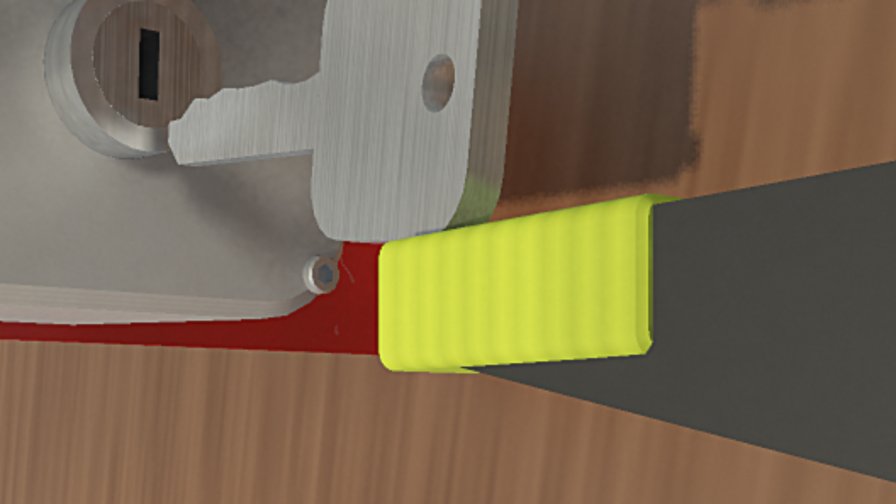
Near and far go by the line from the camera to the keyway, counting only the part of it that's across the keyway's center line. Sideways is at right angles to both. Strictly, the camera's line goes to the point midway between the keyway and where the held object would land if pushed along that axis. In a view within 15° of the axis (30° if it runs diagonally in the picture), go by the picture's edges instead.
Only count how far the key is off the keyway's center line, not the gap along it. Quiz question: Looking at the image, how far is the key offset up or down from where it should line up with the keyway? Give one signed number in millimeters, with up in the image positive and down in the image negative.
-7.3 mm
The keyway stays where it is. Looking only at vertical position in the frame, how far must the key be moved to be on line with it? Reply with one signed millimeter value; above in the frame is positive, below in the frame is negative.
+7.3 mm
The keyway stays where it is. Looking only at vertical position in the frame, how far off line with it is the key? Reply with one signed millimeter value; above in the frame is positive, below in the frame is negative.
-7.3 mm
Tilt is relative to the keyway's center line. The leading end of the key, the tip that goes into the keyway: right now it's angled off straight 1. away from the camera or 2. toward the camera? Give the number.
1
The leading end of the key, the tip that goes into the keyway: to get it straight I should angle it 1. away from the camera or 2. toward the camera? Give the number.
2
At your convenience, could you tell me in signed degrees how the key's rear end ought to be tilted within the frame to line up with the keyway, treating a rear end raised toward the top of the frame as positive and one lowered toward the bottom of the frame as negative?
+2°
